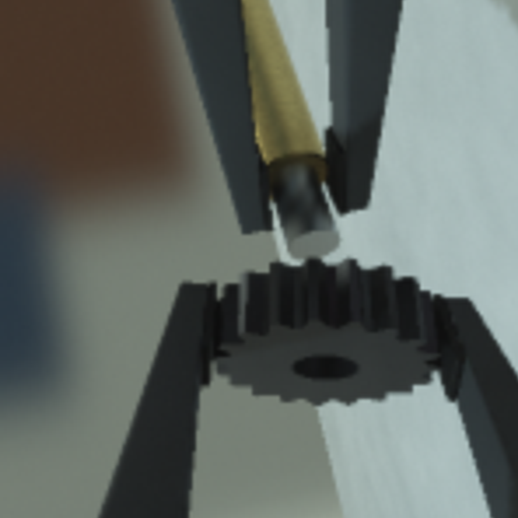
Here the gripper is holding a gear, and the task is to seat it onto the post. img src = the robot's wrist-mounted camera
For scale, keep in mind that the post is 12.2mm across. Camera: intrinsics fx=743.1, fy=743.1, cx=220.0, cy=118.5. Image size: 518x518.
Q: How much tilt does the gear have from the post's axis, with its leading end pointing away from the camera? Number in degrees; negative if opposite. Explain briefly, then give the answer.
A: Leading end at (323, 308)
10 mm back along its center line: (324, 355)
If it were straight, that would be at (336, 352)
The difference has a component of 0.1 px farther from the camera
At about 2.03 px/mm, that's 0.1 / 2.03 = 0.0 mm
Its rear end leans asin(0.0 / 10) = 0° that way
Final answer: 0

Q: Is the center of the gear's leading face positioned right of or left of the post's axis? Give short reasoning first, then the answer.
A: Leading end at (323, 308), post at (314, 246)
Gap along the axis ≈ 16.0 mm
Pushed straight on, it lands at (303, 245)
Its miss has a component of 10.0 px left
Scale that way ≈ 4.43 px/mm
Offset = 10.0 / 4.43 = 2.3 mm
Final answer: Left

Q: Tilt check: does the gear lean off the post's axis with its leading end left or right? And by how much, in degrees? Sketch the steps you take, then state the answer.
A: Leading end at (323, 308)
10 mm back along its center line: (324, 355)
If it were straight, that would be at (336, 352)
The difference has a component of 12.0 px left
At about 4.95 px/mm, that's 12.0 / 4.95 = 2.4 mm
Its rear end leans asin(2.4 / 10) = 14° that way, so its leading end points right
Final answer: Right, 14°
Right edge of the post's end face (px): (340, 238)
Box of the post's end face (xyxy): [288, 230, 340, 261]
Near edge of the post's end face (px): (310, 232)
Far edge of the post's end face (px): (318, 259)
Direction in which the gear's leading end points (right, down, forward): [0.05, -0.78, 0.63]
